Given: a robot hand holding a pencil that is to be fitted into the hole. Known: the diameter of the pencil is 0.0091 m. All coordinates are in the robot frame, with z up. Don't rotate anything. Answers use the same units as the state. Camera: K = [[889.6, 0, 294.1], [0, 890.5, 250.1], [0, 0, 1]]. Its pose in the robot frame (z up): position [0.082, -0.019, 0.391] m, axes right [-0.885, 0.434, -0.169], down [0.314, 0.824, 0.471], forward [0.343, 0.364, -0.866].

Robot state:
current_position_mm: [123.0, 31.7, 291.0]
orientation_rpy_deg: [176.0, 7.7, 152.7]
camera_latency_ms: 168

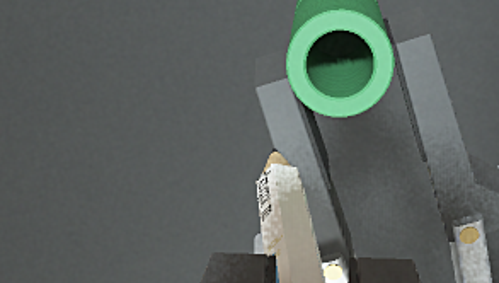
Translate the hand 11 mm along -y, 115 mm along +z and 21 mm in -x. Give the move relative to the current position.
[-21.0, -11.0, 115.0]
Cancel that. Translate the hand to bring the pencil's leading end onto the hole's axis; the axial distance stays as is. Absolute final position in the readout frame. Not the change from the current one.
[104.0, 21.8, 288.1]
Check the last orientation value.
[176.0, 7.7, 152.7]
